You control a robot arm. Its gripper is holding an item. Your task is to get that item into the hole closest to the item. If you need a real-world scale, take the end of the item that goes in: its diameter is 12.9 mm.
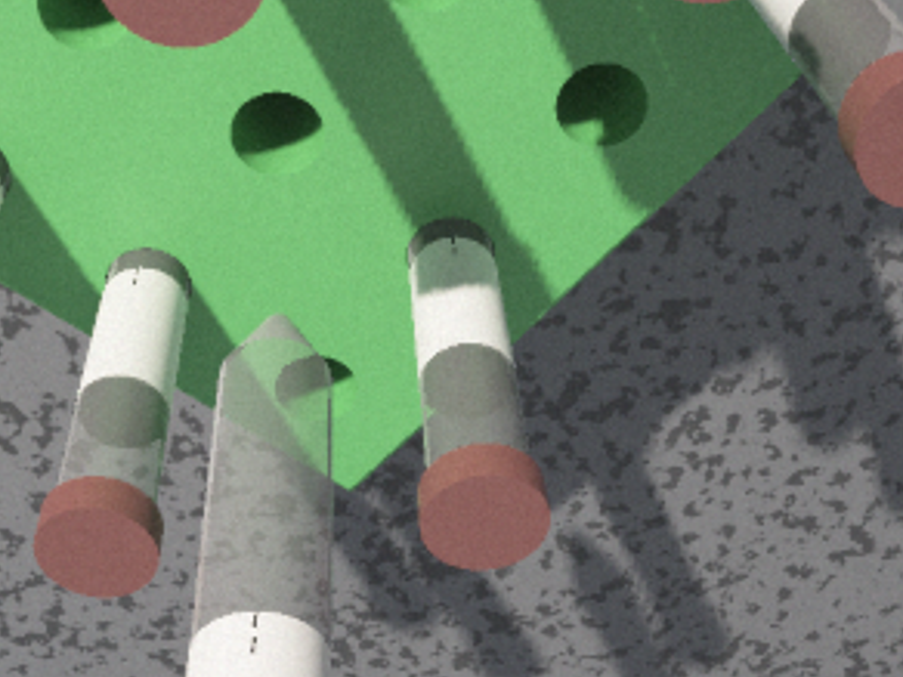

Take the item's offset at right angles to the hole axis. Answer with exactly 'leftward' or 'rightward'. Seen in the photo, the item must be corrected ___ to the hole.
leftward
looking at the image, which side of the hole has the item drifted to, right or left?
right
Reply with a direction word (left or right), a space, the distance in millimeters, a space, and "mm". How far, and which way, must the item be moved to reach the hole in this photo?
left 2 mm
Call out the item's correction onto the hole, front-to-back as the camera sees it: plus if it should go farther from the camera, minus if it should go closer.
-5 mm
